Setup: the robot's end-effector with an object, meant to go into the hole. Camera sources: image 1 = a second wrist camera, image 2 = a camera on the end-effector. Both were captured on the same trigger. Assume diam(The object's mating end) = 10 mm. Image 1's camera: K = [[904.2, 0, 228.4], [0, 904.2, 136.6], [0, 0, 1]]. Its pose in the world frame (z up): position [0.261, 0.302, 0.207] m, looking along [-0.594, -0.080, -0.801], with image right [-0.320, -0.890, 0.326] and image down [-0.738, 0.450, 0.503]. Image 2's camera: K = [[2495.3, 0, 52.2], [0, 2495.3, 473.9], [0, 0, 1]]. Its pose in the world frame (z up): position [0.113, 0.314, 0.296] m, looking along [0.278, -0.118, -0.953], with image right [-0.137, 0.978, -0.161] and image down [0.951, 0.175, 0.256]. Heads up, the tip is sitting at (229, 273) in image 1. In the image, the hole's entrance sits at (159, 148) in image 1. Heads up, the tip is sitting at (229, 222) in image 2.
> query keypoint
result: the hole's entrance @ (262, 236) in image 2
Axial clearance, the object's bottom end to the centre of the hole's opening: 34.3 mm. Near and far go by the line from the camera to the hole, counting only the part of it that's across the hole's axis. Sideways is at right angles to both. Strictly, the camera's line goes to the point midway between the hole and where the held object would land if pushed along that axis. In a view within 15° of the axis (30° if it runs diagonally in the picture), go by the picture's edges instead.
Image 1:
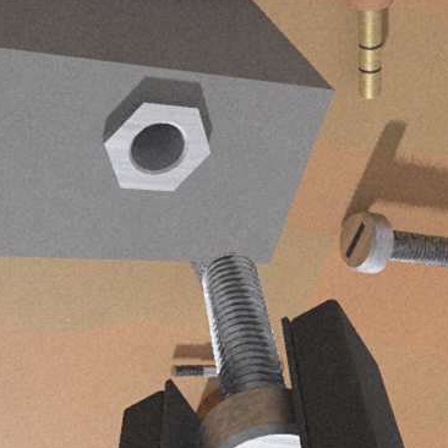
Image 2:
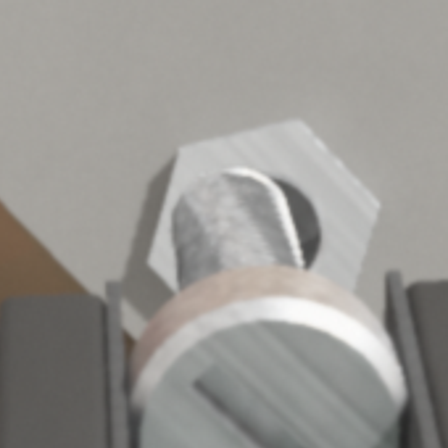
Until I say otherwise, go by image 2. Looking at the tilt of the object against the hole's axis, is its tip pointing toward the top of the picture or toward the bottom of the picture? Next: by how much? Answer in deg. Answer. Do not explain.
9 deg up

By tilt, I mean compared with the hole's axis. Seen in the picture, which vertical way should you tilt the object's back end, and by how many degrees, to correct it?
Up, 9°

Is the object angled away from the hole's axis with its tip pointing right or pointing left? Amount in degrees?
9 deg left

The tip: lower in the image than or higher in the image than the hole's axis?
Higher

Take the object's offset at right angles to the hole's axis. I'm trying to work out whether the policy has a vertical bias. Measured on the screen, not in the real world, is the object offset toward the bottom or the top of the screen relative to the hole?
Top
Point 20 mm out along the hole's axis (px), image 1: (187, 204)
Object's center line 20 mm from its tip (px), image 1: (245, 350)
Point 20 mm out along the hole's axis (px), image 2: (244, 273)
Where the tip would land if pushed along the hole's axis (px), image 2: (263, 165)
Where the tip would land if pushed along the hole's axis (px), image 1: (175, 170)
